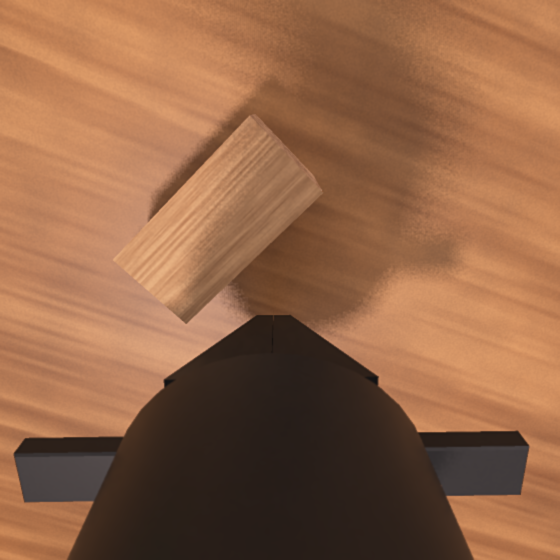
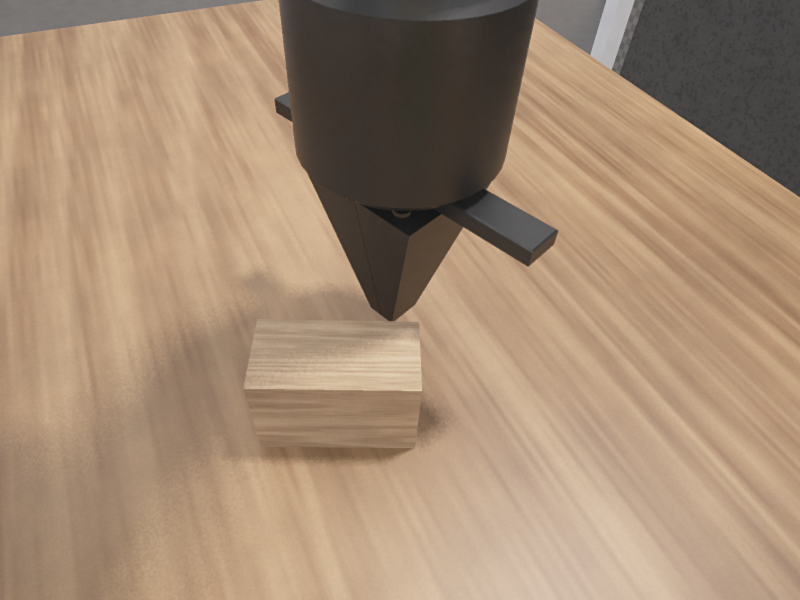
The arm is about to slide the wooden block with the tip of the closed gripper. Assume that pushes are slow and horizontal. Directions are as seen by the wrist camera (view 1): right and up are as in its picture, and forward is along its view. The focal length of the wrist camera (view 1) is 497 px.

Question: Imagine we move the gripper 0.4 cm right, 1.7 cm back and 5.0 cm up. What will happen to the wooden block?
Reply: It slides, and turns counterclockwise by about 30° (seen from above).

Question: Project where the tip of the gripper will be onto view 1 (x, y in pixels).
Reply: (285, 171)

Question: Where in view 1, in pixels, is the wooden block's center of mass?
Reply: (222, 213)

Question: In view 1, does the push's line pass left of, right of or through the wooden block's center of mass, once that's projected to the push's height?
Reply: Right of it

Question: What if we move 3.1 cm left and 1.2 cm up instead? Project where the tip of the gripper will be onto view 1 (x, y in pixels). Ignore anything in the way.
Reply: (182, 296)

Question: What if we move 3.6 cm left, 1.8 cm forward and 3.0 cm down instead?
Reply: (177, 408)
